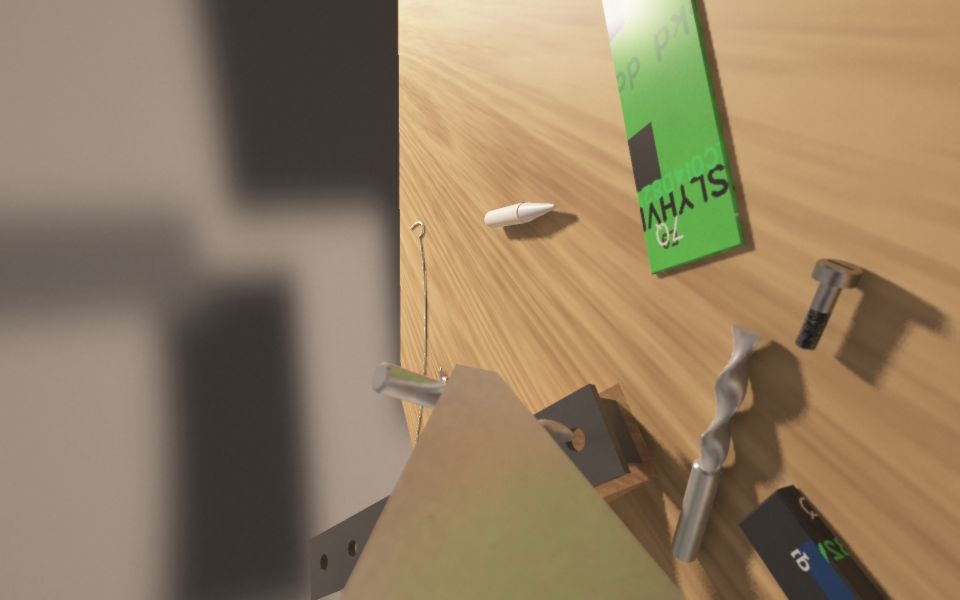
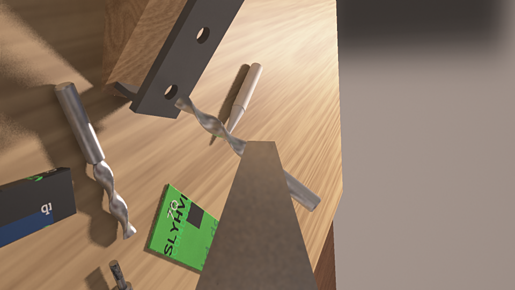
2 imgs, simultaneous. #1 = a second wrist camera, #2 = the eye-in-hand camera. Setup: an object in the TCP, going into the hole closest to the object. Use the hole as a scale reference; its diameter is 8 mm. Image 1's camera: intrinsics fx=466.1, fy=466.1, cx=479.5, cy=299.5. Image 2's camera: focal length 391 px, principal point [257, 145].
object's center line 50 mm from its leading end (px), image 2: [268, 168]

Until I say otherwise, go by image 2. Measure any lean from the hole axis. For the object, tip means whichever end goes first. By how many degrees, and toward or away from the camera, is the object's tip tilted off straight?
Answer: 9 degrees, toward the camera.

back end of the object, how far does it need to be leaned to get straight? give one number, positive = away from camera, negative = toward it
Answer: -9°

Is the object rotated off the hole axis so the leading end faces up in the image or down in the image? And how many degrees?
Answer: up, 1°

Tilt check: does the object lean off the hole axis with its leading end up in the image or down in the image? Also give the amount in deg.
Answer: up, 1°
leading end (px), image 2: [180, 99]
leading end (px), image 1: [566, 436]
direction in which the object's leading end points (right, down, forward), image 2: [-0.78, -0.60, 0.17]
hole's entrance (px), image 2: [171, 92]
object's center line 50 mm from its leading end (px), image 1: [457, 401]
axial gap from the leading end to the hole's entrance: 5 mm
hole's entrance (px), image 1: [575, 439]
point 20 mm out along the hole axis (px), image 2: [203, 116]
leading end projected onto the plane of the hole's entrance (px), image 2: [171, 93]
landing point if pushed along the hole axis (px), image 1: [575, 437]

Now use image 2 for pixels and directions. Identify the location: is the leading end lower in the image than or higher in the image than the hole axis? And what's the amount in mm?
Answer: 0 mm

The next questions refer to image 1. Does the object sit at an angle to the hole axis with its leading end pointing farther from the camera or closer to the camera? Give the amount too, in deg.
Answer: 0°
